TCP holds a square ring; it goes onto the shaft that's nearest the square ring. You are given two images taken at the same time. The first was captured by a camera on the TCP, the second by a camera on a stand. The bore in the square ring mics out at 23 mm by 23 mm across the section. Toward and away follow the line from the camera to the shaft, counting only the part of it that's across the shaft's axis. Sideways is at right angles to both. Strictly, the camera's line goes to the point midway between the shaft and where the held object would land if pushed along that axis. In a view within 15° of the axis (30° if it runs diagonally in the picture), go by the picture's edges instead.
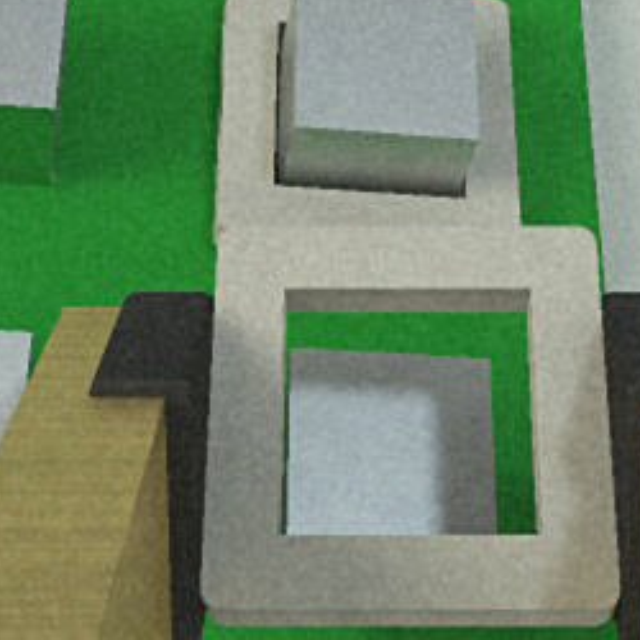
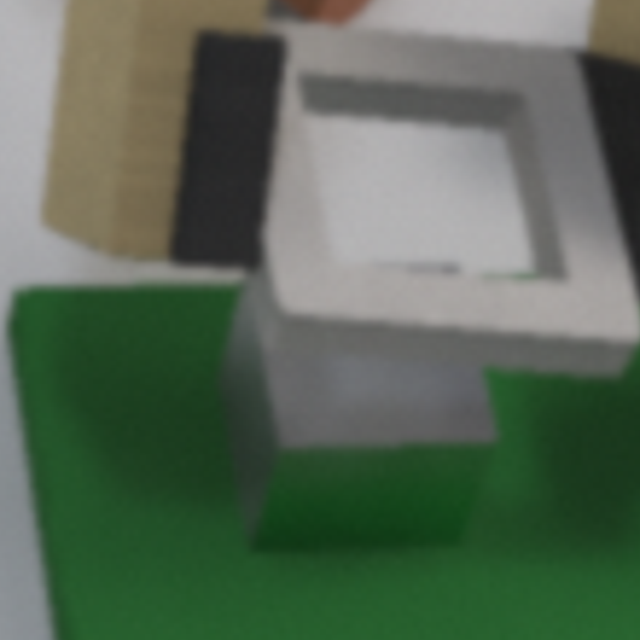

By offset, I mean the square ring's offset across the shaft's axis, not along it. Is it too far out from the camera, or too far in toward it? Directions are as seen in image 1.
Too far in toward the camera, 4.3 mm.
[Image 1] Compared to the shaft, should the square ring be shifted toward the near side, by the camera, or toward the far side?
Toward the far side, 4.3 mm.
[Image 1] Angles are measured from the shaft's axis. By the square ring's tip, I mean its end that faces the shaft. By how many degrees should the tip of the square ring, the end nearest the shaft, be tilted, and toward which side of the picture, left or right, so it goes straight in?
8° to the left
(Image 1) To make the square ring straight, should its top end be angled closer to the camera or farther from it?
It should be angled farther from the camera.
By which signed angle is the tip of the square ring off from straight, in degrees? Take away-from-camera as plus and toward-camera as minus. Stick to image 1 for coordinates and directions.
+5°
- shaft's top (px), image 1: [392, 450]
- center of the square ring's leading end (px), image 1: [407, 428]
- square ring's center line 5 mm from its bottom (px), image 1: [408, 409]
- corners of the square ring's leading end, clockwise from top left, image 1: [223, 252], [589, 251], [614, 626], [205, 626]
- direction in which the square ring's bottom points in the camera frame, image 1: [0.01, 0.53, 0.85]
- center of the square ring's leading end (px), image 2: [410, 214]
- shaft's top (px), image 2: [371, 354]
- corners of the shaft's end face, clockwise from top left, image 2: [247, 269], [459, 263], [498, 440], [280, 447]
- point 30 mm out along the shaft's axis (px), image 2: [431, 161]
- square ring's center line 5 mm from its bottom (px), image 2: [428, 181]
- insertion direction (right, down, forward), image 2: [-0.06, 0.57, 0.82]
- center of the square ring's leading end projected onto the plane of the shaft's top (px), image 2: [378, 319]
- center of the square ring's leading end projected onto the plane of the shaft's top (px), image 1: [379, 489]
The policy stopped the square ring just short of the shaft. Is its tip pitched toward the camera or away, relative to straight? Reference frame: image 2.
Its tip is pitched toward the camera.
